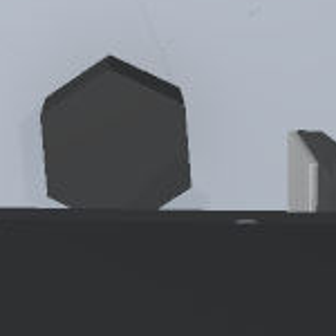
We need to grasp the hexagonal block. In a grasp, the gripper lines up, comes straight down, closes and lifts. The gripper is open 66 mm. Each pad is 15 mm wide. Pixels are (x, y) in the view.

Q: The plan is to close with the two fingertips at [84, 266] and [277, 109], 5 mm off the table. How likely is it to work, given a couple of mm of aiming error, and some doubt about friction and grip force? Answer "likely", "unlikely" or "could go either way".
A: could go either way
